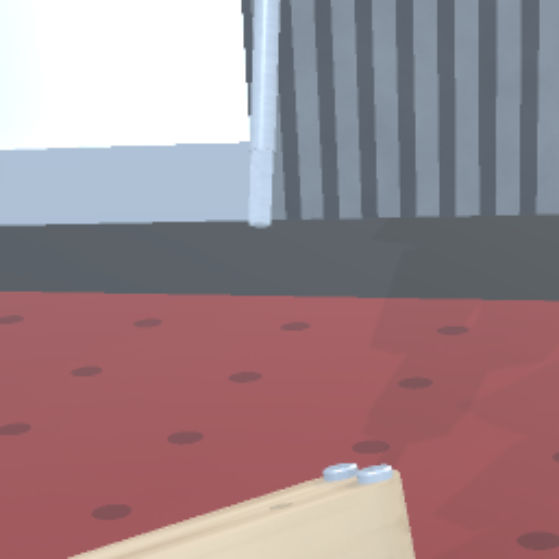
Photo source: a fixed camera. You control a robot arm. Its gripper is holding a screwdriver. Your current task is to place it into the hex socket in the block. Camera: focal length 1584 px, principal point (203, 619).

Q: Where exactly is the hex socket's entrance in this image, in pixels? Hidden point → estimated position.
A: (280, 506)

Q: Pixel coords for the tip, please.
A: (259, 225)

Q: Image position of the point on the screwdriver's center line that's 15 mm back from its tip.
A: (263, 115)

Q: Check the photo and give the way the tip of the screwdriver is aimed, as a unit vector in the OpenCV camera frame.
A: [-0.03, 1.00, 0.05]

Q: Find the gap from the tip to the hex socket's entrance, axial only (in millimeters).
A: 39.1 mm

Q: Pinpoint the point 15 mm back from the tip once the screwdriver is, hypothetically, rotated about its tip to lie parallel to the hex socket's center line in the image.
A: (238, 114)

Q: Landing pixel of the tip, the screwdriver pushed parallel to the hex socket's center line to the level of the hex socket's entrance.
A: (312, 497)

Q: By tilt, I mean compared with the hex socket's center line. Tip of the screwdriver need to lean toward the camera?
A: No

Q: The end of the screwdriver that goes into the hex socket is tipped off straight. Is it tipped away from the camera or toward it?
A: toward

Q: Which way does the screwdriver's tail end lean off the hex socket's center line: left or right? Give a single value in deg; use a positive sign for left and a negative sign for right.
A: -13

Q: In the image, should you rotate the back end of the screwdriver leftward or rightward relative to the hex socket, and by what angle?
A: Leftward, 13°

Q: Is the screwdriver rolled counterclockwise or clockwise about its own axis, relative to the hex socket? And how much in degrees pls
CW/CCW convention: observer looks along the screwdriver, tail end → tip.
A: Can't tell exactly from this view: probably between 23° clockwise and 17° counterclockwise. I'd look again from closer, or from another side.

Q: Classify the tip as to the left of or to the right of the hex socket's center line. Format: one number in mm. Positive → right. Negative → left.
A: 4.7

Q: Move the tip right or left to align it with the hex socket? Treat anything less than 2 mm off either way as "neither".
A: Left
